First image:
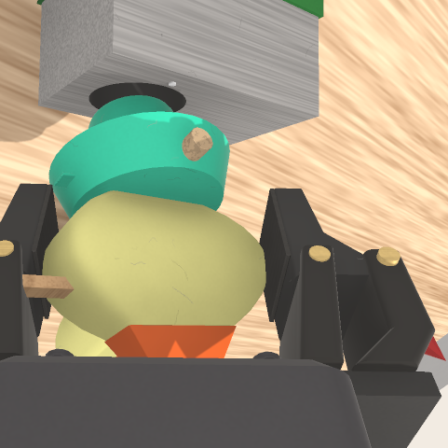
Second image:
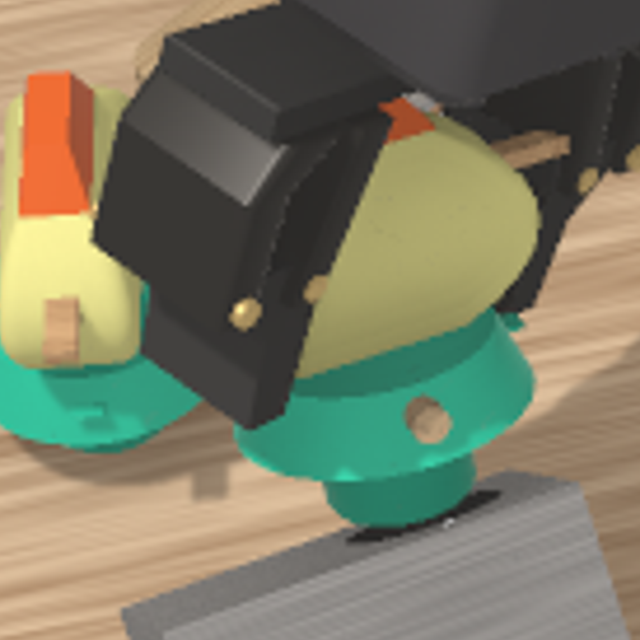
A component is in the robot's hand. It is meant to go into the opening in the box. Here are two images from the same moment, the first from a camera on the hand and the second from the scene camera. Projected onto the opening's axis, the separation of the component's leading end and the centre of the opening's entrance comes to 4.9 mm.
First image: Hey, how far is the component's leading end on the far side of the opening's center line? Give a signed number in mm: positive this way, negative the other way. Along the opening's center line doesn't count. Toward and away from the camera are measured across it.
4.5

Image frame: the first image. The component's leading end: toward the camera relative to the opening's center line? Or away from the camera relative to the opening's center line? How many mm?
away, 4.5 mm

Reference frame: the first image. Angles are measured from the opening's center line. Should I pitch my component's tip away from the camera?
No.

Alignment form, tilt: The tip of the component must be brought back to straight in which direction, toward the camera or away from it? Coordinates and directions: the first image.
The tip must be brought back 20° toward the camera.

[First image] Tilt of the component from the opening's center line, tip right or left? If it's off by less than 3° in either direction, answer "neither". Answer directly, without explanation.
left

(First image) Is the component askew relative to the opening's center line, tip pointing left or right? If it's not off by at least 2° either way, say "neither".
left

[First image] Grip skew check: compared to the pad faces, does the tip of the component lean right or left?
left
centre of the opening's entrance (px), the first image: (137, 101)
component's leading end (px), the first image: (131, 123)
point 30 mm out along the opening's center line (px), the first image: (135, 207)
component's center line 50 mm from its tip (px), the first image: (163, 284)
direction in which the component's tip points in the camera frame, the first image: [-0.18, -0.90, 0.40]
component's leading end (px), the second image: (402, 489)
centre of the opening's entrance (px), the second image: (424, 517)
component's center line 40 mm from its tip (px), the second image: (358, 273)
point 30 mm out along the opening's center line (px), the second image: (367, 344)
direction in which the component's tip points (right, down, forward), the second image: [0.13, 0.85, 0.50]
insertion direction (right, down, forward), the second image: [0.30, 0.94, 0.17]
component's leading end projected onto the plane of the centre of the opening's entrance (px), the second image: (411, 517)
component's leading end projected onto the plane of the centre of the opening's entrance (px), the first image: (132, 106)
